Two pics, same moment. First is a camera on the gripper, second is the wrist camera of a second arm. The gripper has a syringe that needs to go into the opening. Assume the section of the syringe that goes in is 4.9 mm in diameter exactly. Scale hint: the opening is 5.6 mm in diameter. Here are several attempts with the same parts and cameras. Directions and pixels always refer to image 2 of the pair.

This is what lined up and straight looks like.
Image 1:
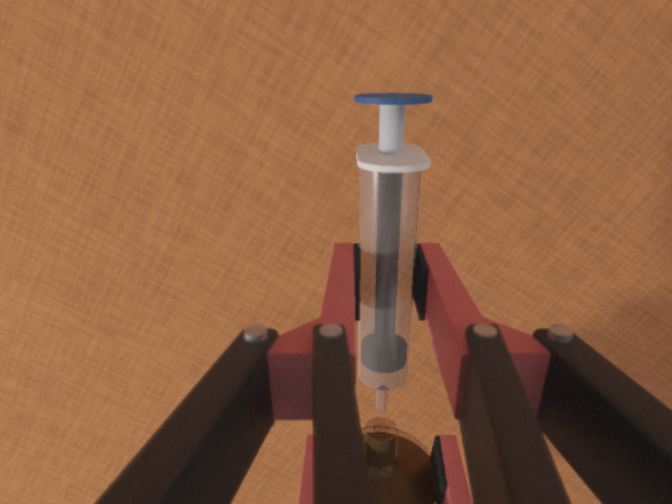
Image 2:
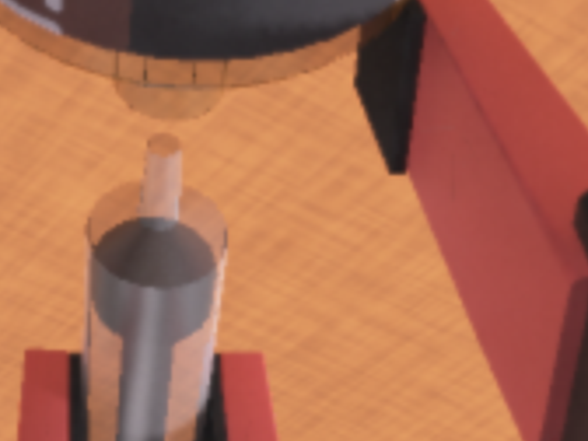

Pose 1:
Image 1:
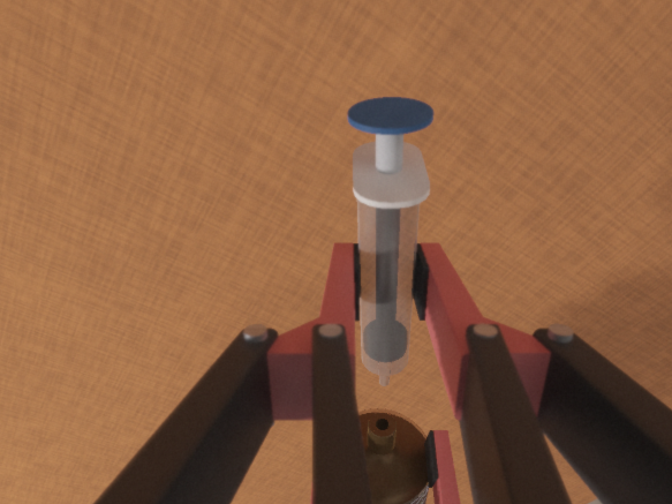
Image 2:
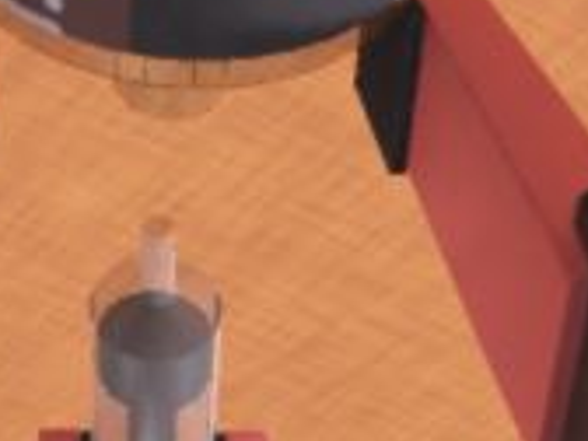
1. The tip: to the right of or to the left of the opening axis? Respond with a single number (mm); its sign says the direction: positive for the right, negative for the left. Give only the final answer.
0
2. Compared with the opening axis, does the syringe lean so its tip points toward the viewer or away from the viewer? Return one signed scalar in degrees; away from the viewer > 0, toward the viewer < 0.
2
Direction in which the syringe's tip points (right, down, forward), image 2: [-0.02, -0.78, -0.62]
